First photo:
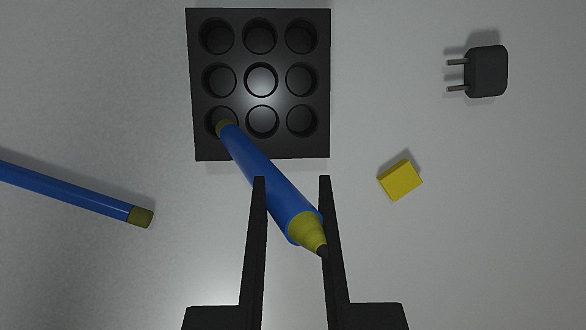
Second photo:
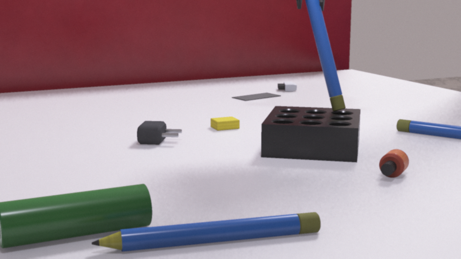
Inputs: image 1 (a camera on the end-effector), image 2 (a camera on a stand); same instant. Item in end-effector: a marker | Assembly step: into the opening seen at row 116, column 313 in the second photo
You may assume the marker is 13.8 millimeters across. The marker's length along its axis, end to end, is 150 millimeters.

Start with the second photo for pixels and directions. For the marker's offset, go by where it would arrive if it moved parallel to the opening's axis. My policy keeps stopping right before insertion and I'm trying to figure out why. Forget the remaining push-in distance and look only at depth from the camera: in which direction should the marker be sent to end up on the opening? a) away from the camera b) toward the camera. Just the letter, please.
b
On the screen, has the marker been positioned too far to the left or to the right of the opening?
It has been positioned too far to the right.
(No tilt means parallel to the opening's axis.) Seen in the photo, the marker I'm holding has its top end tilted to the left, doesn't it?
Yes
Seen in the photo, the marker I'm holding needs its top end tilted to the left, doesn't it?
No
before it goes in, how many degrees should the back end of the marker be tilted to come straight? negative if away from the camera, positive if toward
+10.5°
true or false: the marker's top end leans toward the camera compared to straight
false
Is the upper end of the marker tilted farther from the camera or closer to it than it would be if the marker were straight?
farther
